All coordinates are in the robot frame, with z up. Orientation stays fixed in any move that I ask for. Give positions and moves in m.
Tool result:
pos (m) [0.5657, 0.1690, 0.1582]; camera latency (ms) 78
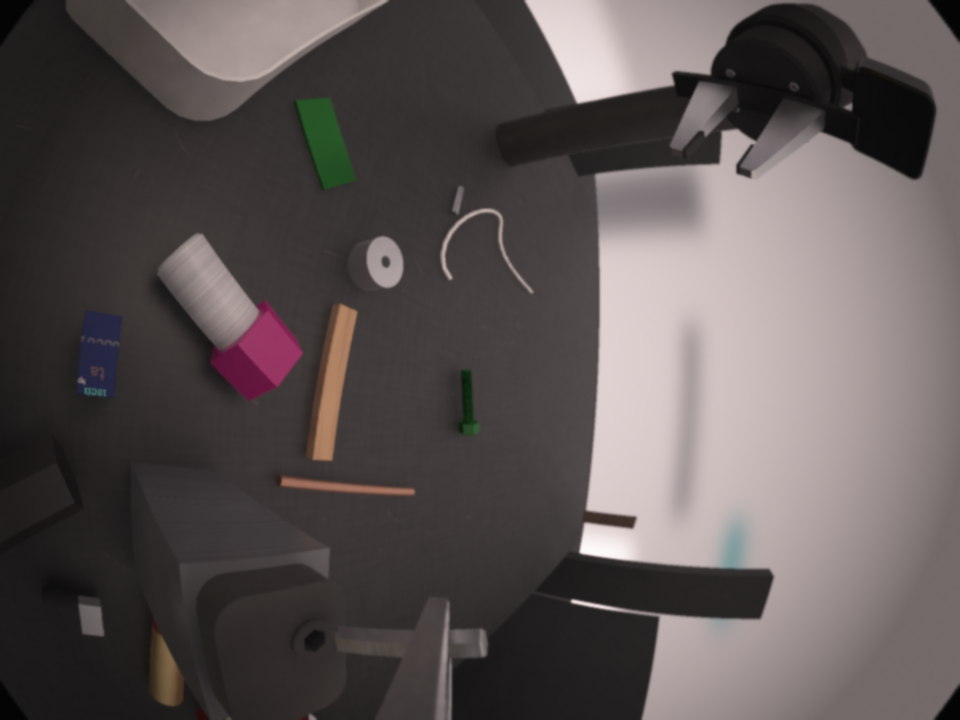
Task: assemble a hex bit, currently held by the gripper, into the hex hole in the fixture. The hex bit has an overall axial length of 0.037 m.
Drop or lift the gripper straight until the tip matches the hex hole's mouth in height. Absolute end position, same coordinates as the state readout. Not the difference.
[0.5657, 0.1690, 0.1452]
